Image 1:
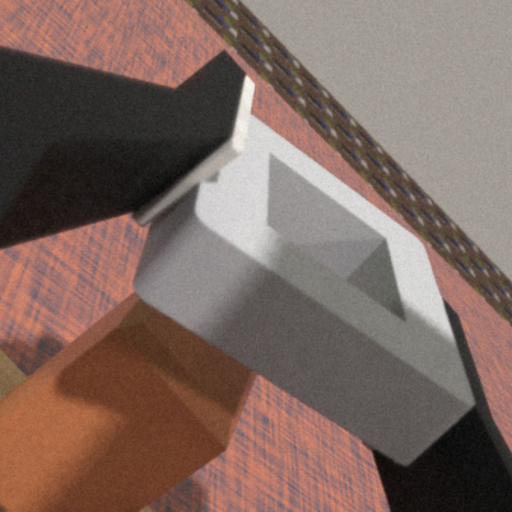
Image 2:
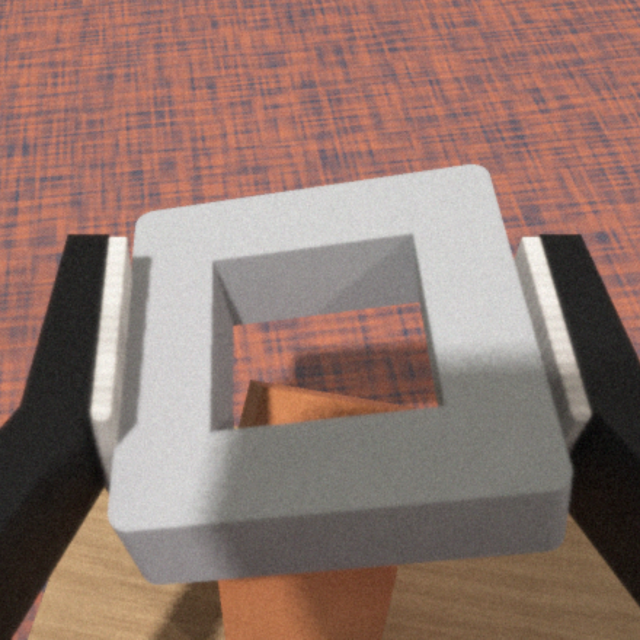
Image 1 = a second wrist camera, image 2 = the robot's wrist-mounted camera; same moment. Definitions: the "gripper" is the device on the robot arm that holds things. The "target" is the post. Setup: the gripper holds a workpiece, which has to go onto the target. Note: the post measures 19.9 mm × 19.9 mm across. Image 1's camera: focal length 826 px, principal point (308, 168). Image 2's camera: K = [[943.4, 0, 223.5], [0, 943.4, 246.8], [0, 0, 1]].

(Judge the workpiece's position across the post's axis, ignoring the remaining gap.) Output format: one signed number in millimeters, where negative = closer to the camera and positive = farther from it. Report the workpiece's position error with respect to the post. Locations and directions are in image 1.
1.5
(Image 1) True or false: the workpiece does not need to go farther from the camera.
True
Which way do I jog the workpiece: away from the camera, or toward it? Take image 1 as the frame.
toward
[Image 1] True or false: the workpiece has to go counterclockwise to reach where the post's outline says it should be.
False.
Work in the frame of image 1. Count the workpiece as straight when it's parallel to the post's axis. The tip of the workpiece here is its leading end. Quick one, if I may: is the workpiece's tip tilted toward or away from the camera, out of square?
Away
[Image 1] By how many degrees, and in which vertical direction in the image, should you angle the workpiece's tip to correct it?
9° up
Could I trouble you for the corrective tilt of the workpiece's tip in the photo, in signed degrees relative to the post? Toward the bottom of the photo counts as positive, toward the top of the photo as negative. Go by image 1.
-9°
